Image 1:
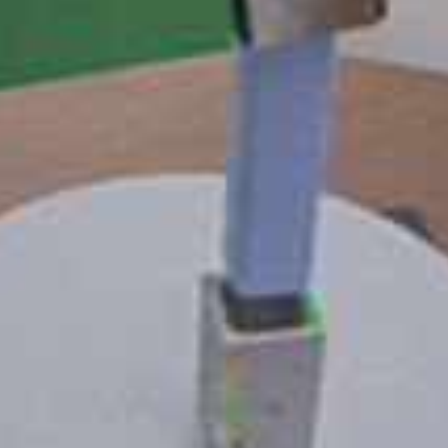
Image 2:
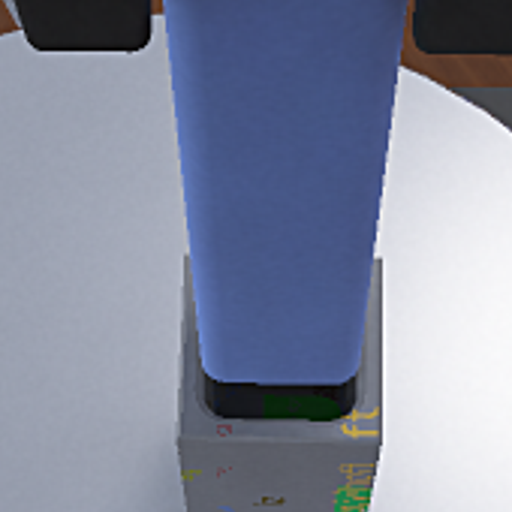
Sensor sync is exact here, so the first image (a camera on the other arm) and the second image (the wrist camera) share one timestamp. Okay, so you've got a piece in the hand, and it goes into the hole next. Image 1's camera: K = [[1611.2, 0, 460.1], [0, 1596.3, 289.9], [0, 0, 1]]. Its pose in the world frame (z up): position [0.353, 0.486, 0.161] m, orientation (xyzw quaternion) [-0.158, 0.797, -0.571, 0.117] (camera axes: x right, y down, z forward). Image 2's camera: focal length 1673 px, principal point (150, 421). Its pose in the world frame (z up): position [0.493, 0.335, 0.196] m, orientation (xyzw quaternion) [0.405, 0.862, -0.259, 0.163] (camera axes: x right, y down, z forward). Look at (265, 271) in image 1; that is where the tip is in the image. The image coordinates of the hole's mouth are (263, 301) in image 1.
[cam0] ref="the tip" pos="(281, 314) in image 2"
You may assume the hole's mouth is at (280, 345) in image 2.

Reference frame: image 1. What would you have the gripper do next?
It's lined up and straight, so push it straight in.
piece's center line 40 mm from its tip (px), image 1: (280, 88)
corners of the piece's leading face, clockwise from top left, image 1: (225, 253), (290, 246), (306, 290), (239, 298)
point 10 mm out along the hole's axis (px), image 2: (281, 301)
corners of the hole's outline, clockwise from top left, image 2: (206, 274), (358, 276), (357, 419), (201, 415)
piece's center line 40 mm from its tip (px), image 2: (284, 72)
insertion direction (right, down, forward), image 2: [0.06, 0.34, 0.94]
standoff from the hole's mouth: 7.3 mm
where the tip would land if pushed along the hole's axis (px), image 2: (280, 345)
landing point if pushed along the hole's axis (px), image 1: (263, 301)
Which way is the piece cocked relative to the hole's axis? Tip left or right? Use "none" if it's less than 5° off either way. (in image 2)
none
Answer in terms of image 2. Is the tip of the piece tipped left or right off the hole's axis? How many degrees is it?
0°
